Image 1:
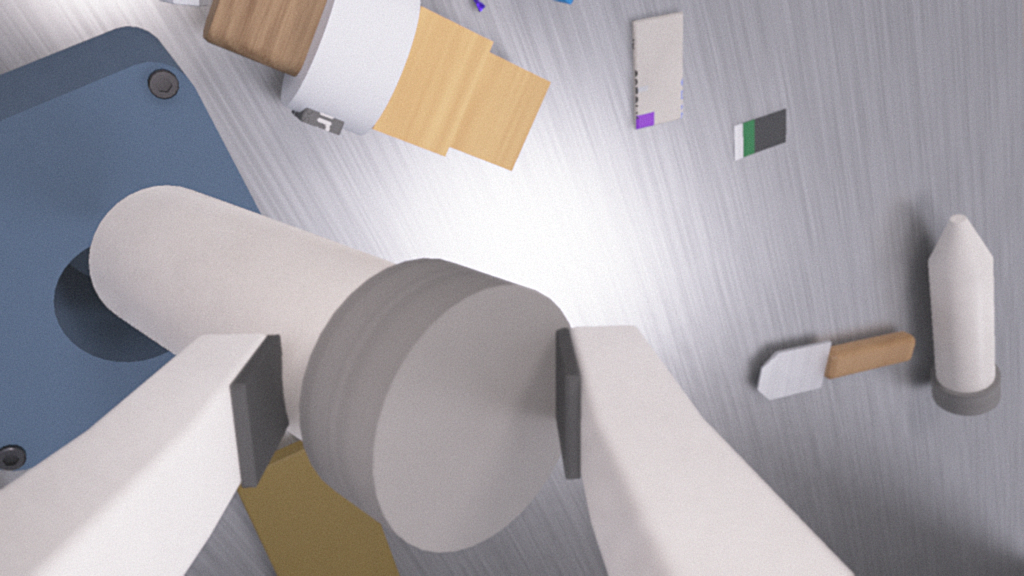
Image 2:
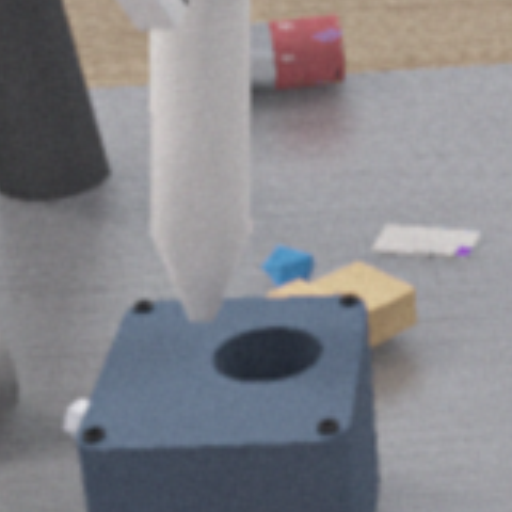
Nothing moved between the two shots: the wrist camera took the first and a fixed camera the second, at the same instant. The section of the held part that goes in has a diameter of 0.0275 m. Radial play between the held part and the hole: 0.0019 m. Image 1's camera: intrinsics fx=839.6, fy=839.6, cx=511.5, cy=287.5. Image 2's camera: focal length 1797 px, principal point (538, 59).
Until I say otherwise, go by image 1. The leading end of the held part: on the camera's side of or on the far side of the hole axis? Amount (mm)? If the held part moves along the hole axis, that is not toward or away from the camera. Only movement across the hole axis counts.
19.7 mm to the camera's side
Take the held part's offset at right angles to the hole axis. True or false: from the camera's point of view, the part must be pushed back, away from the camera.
True
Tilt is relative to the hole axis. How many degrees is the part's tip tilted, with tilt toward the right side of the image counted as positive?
-18°
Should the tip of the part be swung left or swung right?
It should be swung right.
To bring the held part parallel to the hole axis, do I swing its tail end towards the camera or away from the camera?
away
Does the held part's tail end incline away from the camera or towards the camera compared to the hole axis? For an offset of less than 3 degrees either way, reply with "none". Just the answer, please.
towards
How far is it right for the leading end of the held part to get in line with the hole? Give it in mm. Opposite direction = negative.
0.5
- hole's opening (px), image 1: (131, 300)
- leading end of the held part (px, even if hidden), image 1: (115, 232)
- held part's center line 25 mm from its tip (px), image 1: (166, 257)
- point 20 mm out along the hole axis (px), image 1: (139, 338)
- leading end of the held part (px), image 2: (202, 320)
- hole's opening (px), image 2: (267, 354)
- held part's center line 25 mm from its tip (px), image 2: (201, 233)
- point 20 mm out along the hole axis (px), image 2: (261, 291)
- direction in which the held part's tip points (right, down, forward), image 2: [0.00, 1.00, 0.05]
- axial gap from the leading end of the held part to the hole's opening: 8.3 mm
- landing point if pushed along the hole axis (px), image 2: (205, 345)
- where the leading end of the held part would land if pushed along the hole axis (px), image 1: (113, 219)
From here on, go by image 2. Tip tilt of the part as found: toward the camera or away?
As found, the tip is tilted 18° toward the camera.
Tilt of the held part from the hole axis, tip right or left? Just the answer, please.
left
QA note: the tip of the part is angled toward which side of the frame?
Left
